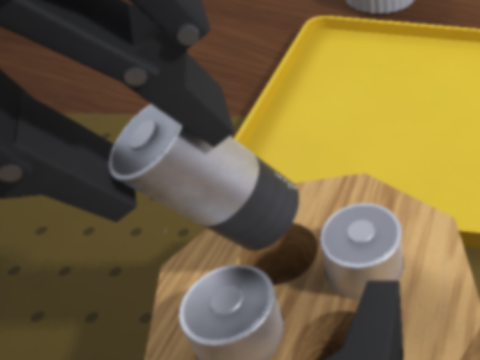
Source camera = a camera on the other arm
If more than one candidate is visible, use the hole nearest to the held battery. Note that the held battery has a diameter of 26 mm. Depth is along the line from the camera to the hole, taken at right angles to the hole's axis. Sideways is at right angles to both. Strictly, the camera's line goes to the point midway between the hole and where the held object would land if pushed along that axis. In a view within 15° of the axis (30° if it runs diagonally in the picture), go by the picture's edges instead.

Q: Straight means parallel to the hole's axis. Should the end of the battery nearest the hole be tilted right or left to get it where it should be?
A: left

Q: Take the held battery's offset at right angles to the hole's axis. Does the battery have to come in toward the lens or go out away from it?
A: in
